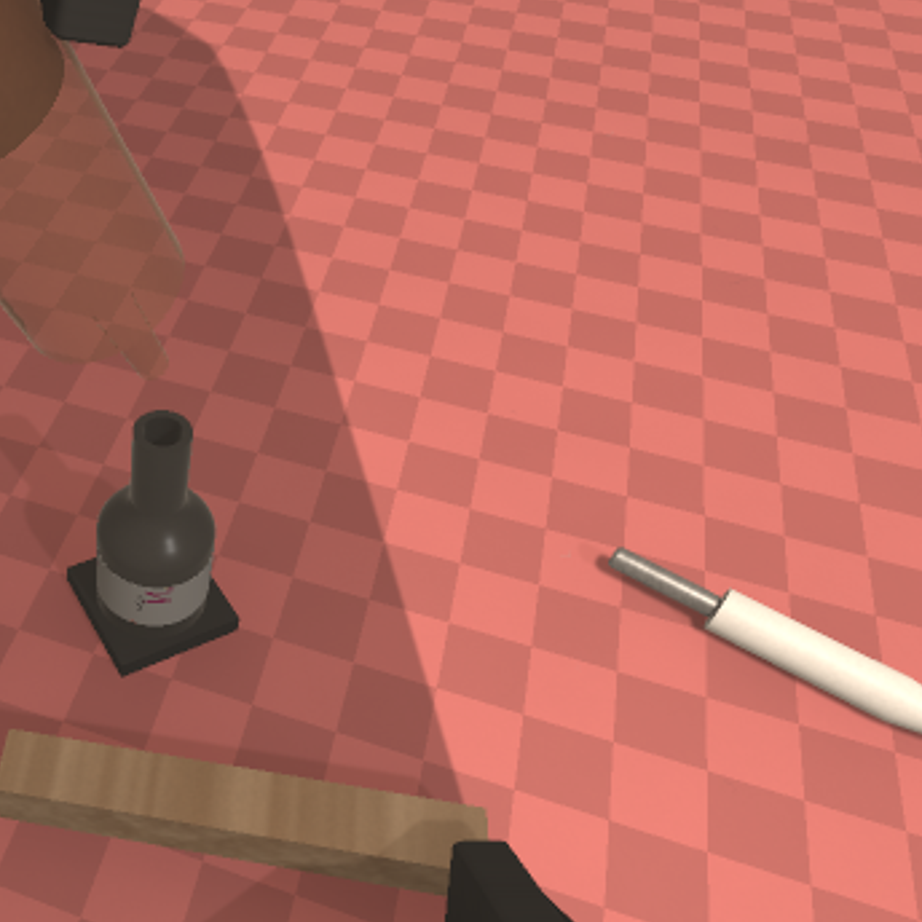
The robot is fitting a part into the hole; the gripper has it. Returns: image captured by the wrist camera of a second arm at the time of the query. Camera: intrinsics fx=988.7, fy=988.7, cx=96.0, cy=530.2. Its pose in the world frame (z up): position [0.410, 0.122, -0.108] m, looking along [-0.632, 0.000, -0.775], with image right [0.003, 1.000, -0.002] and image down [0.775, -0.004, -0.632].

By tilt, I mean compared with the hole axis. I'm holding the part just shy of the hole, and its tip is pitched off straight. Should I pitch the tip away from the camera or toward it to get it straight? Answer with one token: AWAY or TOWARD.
TOWARD
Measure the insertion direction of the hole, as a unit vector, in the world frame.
[0.00, 0.00, -1.00]
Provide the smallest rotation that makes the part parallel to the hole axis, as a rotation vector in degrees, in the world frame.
[-26, -9, 0]
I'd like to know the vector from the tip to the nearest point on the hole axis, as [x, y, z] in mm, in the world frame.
[-0.3, 1.9, 0.0]
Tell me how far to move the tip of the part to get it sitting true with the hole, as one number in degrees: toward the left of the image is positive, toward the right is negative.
24°
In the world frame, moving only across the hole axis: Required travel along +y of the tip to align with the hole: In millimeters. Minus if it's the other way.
1.9
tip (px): (153, 366)
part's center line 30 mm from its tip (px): (45, 207)
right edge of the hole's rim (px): (183, 432)
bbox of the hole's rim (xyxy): [141, 416, 183, 446]
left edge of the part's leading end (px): (138, 369)
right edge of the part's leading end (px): (169, 362)
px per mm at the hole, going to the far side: 5.0
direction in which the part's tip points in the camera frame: [0.43, 0.44, 0.79]
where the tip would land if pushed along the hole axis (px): (149, 432)
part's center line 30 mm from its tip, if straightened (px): (165, 154)
